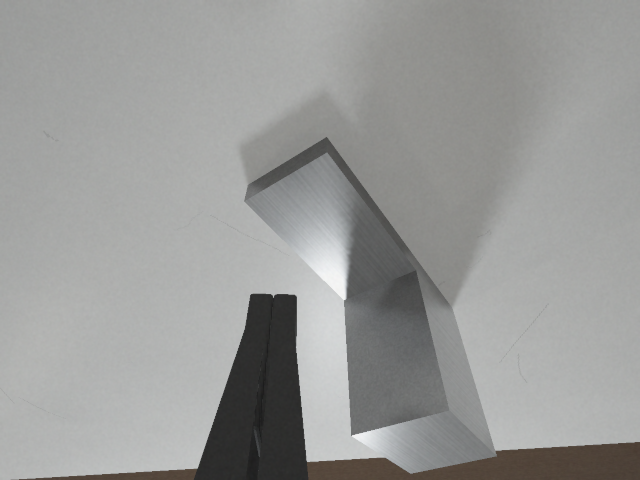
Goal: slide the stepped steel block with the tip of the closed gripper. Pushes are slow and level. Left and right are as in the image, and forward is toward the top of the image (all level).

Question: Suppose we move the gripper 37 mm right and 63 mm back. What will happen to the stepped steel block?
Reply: It slides, and turns counterclockwise by about 40° (seen from above).

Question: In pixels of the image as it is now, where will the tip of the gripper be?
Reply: (380, 407)

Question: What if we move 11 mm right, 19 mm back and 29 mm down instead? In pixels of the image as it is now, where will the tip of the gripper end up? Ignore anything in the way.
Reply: (314, 279)

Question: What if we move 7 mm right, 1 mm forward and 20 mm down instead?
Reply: (300, 260)

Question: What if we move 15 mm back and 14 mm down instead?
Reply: (281, 304)

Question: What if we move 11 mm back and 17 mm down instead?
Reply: (281, 291)

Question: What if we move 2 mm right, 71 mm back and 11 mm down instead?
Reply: (294, 390)

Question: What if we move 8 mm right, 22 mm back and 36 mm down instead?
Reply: (307, 271)

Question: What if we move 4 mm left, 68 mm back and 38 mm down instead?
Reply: (283, 332)

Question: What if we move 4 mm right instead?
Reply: (288, 311)
